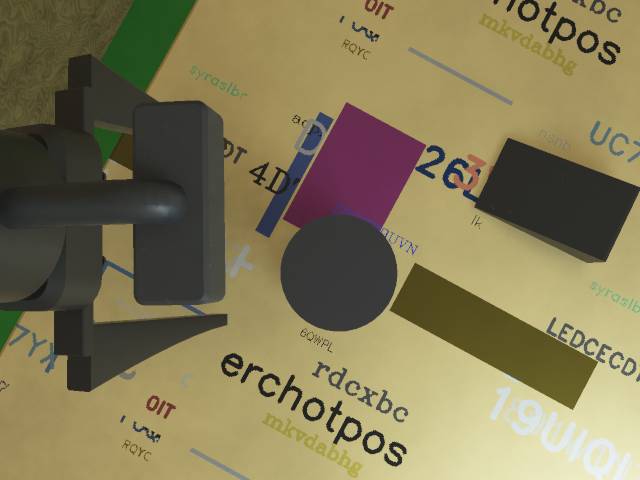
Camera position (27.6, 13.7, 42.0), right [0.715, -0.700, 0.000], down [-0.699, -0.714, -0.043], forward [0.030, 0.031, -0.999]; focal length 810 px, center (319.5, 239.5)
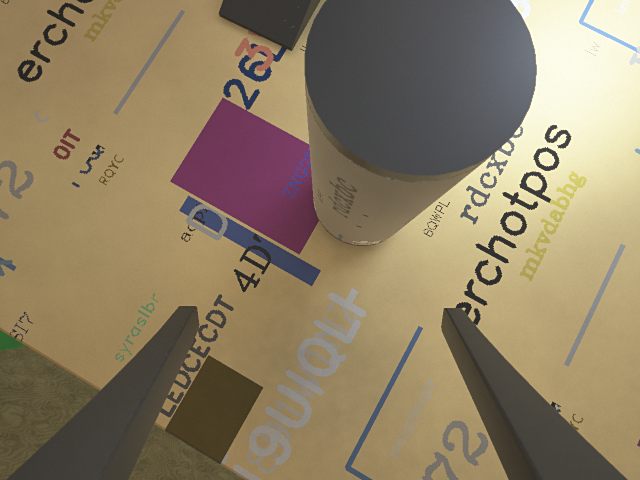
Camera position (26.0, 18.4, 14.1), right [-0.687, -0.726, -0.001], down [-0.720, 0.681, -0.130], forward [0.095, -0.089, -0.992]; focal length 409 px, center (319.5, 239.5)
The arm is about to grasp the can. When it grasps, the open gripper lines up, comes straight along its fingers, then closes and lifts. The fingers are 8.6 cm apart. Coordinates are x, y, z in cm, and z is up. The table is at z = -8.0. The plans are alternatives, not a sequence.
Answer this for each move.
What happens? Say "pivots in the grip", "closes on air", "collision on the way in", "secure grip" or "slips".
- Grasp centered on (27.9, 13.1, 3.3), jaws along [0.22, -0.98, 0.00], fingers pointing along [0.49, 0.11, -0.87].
secure grip
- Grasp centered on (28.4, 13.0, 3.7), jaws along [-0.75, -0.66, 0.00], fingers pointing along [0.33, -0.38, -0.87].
secure grip
